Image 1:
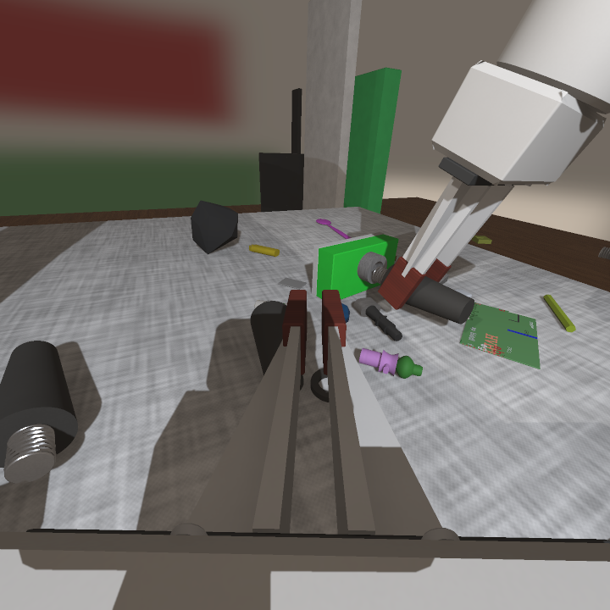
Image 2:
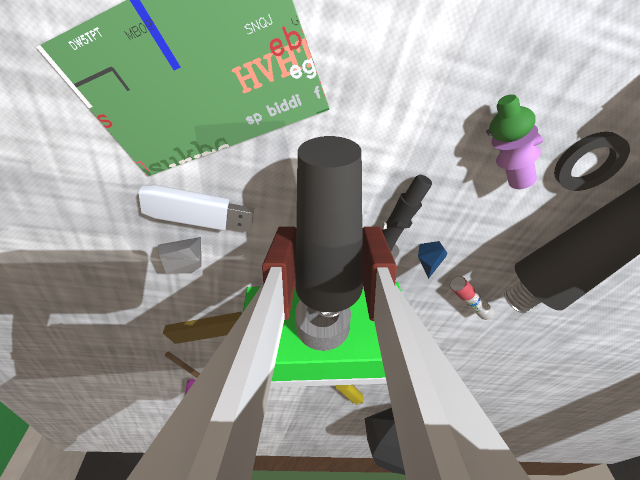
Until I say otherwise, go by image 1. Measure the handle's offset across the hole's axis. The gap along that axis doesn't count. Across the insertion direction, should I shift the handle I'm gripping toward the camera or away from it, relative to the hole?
I should shift it away from the camera.
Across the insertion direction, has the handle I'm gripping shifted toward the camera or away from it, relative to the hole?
It has shifted toward the camera.
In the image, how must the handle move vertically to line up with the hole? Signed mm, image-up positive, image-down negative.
+3.5 mm
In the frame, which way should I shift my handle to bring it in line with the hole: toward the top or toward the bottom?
top
